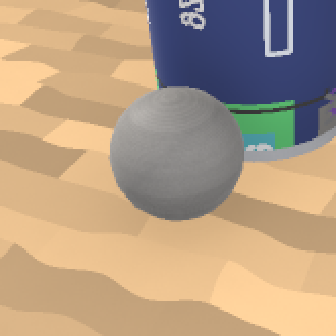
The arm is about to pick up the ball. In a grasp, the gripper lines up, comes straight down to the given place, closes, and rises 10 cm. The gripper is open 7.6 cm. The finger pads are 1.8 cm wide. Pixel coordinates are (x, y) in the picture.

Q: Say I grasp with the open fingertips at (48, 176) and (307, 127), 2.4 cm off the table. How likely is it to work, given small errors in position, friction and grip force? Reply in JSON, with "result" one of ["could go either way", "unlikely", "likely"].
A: {"result": "likely"}
